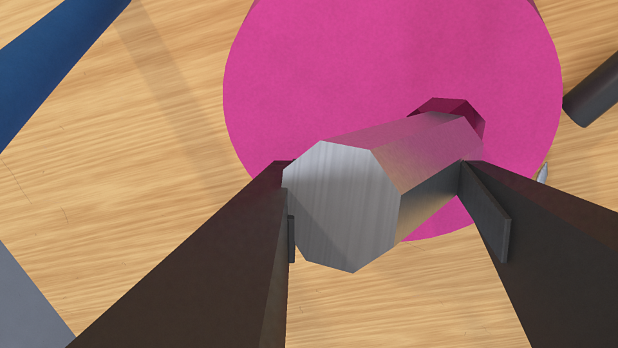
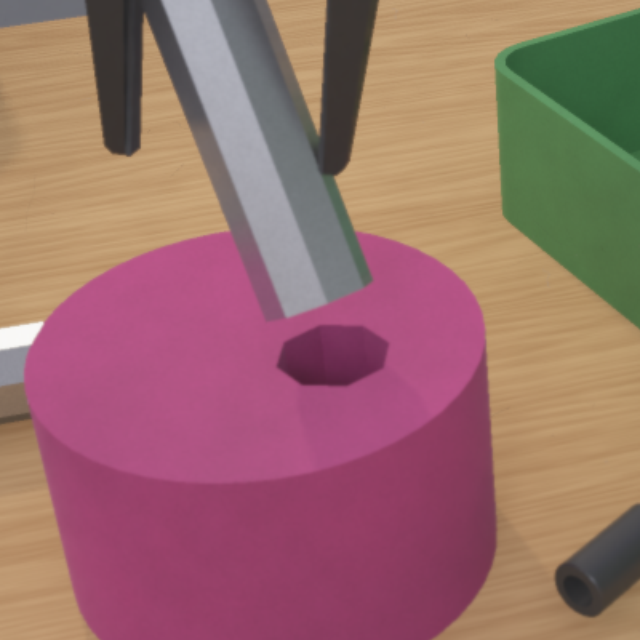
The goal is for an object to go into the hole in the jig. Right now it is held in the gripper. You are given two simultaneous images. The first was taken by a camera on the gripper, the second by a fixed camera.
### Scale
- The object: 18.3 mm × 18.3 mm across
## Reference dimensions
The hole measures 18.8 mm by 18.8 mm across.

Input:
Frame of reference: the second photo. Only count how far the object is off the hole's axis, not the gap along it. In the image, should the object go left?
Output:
No

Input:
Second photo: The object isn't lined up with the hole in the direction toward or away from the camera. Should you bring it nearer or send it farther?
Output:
Nearer

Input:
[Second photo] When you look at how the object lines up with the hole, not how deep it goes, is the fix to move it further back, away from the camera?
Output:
No

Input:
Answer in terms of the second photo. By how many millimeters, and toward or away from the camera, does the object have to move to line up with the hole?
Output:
1 mm toward the camera.

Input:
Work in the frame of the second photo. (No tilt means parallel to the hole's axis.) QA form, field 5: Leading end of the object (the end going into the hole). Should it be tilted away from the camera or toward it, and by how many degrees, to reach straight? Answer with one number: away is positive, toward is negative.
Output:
27°

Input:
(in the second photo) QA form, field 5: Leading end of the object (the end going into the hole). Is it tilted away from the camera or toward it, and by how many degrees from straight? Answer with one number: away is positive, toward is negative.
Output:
-27°

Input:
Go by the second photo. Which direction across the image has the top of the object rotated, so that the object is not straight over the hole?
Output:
Left

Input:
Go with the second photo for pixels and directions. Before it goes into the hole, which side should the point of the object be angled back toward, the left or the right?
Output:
It should be angled back toward the left.

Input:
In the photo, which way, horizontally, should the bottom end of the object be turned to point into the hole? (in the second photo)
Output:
Left
